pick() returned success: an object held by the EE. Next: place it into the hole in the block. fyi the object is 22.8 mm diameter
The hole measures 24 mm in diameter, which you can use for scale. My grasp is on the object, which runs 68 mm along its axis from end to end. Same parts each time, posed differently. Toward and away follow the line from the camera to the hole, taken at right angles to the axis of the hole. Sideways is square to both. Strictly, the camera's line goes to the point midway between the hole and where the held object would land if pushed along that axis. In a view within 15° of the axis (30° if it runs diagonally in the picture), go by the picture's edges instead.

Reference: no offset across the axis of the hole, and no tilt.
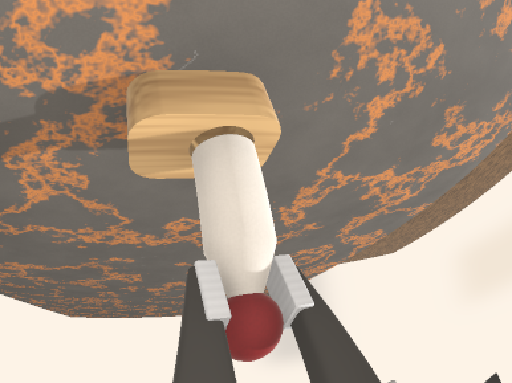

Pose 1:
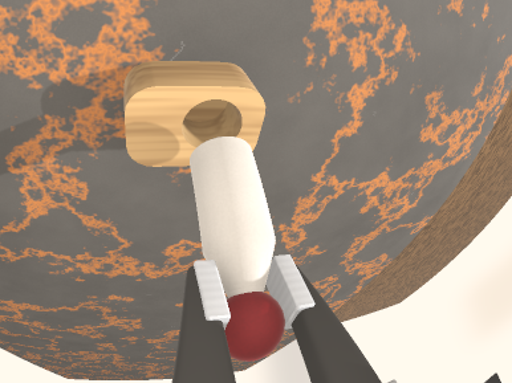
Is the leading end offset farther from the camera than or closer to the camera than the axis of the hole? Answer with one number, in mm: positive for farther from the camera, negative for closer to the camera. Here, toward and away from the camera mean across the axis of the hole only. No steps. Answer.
2.9
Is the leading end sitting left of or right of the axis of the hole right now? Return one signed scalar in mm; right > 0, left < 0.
-1.0
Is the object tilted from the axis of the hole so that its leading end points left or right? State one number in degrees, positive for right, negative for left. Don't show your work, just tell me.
4
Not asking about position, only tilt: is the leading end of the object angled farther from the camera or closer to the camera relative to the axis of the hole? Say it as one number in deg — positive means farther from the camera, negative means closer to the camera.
-10
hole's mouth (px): [212, 126]

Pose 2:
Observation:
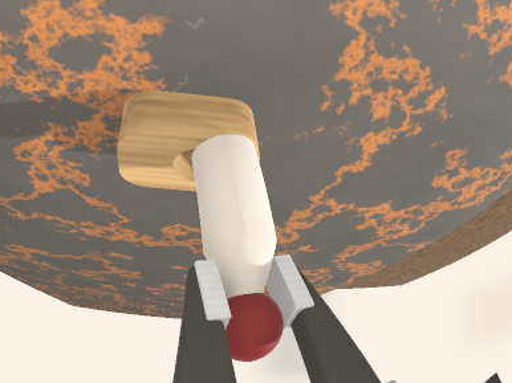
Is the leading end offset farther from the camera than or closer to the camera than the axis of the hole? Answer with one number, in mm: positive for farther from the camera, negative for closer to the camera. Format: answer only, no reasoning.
-11.1
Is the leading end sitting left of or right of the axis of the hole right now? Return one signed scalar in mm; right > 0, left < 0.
7.6
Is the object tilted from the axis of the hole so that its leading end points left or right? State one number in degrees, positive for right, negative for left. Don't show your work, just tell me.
-8
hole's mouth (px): [203, 166]

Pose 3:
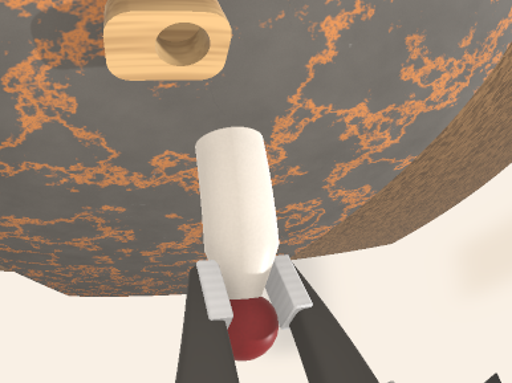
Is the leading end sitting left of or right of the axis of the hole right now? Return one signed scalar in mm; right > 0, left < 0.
7.9
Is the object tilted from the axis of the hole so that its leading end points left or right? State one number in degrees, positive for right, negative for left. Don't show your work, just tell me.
3
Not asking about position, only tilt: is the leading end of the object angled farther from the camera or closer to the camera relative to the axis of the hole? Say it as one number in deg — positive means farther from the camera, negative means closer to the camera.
-9
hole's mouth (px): [182, 45]

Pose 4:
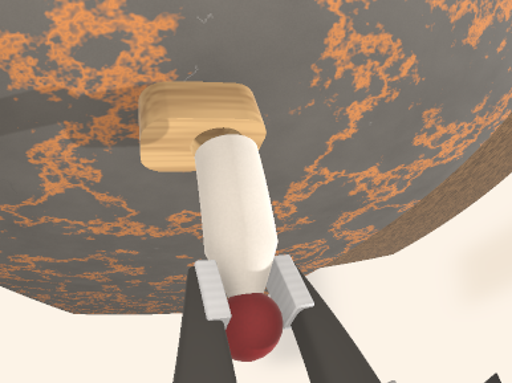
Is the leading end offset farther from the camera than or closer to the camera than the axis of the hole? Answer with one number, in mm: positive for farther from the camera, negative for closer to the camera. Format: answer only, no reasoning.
-17.9
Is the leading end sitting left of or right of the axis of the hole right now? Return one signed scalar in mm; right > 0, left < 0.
2.6
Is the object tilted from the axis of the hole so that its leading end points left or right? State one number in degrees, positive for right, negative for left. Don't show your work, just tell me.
1
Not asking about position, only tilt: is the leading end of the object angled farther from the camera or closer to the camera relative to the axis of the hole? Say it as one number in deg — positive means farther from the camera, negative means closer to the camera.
0
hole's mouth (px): [217, 145]

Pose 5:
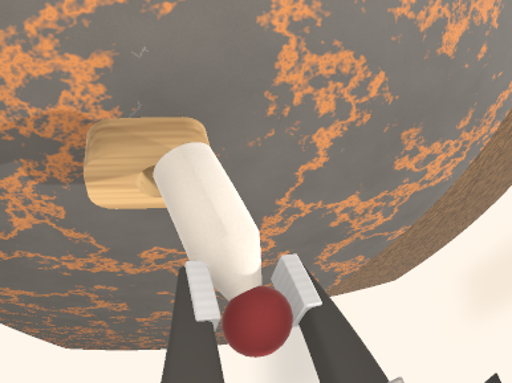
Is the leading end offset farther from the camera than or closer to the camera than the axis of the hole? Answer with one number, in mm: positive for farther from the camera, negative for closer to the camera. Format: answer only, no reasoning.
-19.6
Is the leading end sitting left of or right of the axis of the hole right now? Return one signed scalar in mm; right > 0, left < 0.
7.9
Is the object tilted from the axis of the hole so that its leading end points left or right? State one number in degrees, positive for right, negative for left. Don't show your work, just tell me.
-16
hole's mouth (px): [164, 181]

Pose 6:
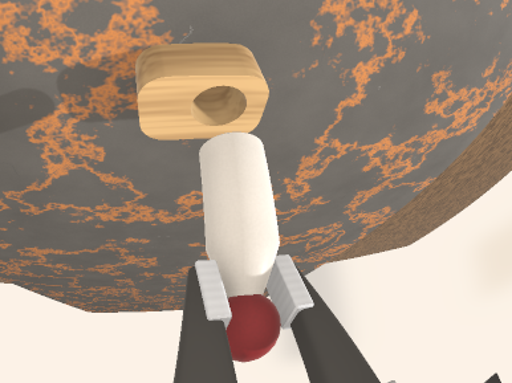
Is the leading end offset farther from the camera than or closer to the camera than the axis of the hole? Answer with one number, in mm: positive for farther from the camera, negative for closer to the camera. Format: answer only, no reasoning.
-6.1
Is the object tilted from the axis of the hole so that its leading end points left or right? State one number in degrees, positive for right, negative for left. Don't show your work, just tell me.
4
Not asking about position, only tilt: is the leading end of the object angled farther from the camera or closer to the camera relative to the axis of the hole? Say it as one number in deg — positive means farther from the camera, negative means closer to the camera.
-2
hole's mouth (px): [219, 107]

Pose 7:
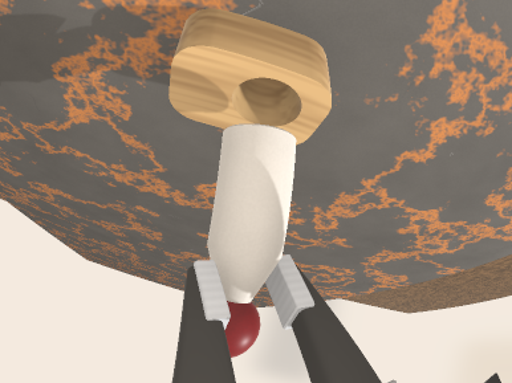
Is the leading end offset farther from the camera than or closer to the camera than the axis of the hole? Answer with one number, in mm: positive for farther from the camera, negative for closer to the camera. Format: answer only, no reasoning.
-1.6
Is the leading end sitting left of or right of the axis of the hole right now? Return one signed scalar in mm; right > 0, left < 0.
-1.2
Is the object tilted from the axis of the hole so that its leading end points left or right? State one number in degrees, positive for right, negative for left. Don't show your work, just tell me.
-2
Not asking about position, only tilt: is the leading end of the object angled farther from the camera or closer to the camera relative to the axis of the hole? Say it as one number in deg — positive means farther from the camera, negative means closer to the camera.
-19
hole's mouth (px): [266, 104]
